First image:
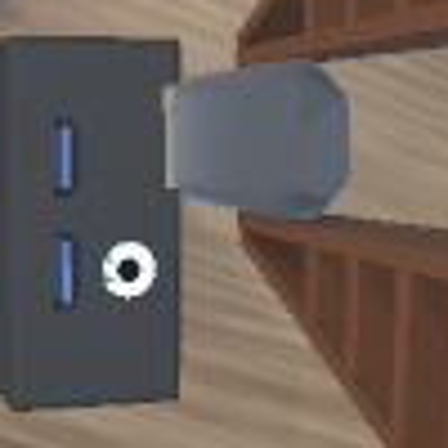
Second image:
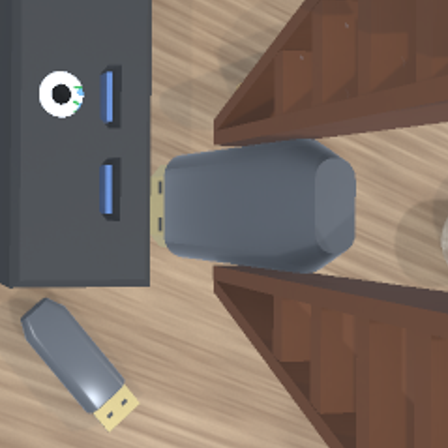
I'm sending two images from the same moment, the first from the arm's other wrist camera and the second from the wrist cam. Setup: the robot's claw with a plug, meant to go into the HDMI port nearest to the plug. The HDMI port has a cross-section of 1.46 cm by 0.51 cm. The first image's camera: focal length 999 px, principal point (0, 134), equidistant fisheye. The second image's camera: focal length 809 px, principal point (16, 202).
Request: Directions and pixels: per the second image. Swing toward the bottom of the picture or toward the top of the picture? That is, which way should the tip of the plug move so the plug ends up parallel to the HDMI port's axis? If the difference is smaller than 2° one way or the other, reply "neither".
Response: neither
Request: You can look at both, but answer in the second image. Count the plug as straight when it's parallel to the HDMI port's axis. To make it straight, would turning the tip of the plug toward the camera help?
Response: No
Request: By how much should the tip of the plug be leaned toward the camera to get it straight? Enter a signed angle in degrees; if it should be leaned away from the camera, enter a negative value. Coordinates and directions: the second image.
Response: -2.0°
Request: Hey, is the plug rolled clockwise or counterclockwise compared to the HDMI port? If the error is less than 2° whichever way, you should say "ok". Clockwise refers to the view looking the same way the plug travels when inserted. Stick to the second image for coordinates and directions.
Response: ok
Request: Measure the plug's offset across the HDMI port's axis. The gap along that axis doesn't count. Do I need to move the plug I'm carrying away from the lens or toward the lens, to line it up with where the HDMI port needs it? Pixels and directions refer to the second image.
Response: I need to move it away from the lens.
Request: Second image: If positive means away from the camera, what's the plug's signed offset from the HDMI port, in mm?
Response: -6.3 mm
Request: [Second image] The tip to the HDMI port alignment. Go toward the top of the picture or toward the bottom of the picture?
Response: Up
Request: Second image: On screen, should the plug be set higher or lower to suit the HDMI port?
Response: higher
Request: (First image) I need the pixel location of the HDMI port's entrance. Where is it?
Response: (67, 157)
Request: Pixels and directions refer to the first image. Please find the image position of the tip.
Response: (179, 137)
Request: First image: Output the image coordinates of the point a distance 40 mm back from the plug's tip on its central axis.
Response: (293, 139)
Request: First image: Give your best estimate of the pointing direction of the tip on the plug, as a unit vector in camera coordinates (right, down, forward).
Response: [-0.12, 0.00, 0.99]
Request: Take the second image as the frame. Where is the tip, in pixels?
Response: (161, 206)
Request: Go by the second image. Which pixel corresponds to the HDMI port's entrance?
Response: (110, 189)
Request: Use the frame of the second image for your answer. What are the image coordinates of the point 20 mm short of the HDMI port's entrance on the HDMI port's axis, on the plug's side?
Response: (142, 187)
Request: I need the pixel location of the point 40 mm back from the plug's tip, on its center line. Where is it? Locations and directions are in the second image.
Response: (298, 205)
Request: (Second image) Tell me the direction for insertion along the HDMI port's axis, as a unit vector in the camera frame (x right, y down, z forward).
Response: [-0.22, 0.00, 0.98]
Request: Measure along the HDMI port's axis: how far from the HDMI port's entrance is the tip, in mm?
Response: 44.9 mm
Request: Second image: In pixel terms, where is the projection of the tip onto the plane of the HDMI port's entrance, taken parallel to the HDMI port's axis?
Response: (84, 205)
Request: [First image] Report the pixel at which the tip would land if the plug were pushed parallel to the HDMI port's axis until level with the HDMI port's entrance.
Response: (99, 136)
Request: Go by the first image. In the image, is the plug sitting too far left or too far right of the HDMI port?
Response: Right
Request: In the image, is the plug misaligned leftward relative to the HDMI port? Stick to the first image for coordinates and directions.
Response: No
